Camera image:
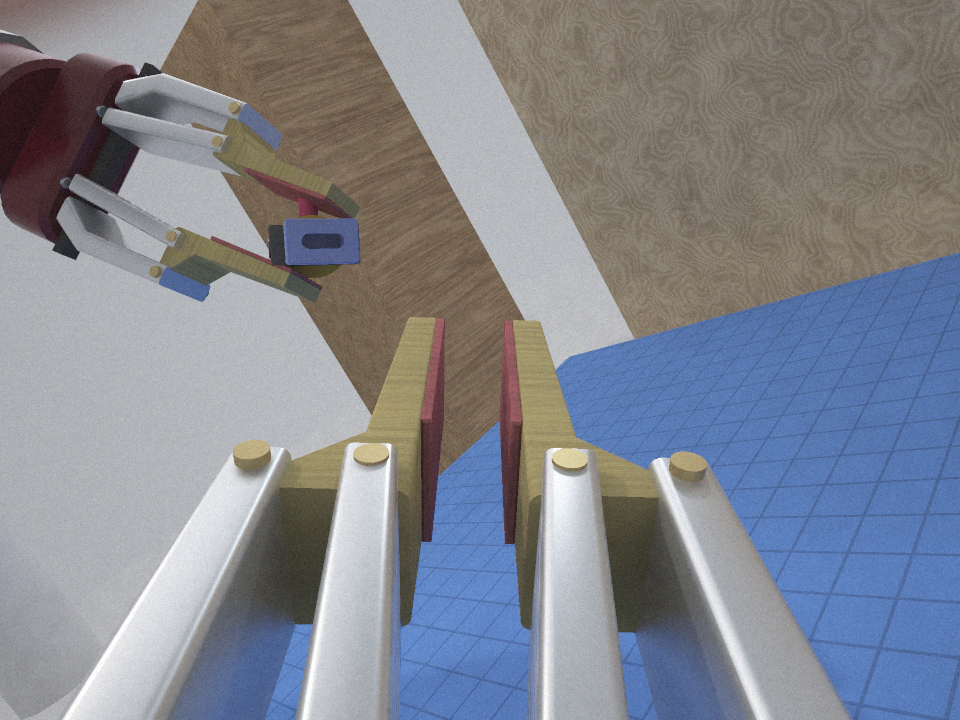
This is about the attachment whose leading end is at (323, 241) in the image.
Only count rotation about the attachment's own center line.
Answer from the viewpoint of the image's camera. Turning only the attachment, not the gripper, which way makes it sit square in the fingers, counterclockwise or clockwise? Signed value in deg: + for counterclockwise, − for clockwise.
-28
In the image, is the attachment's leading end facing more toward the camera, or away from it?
toward
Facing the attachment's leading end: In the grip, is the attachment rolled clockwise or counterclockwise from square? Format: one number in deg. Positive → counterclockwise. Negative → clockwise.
28
